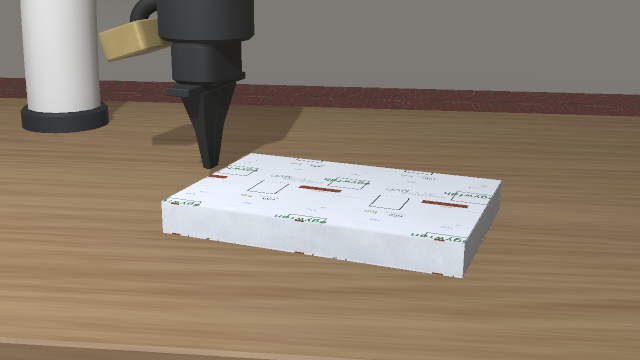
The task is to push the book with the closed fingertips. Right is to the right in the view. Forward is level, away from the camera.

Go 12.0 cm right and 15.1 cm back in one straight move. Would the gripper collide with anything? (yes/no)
yes
